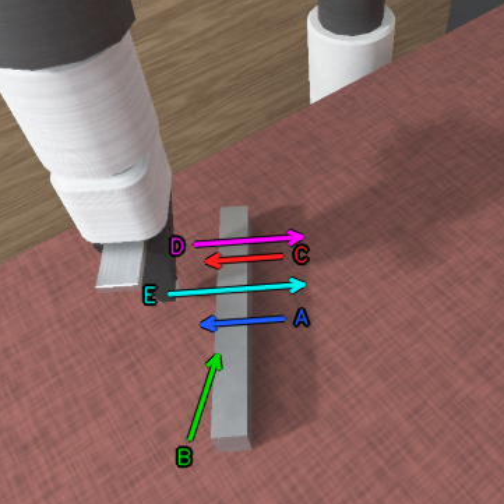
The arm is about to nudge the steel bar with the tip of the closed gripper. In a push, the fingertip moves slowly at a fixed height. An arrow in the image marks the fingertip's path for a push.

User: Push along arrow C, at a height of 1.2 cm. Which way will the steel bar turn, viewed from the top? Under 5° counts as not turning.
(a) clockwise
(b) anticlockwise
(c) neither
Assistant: b
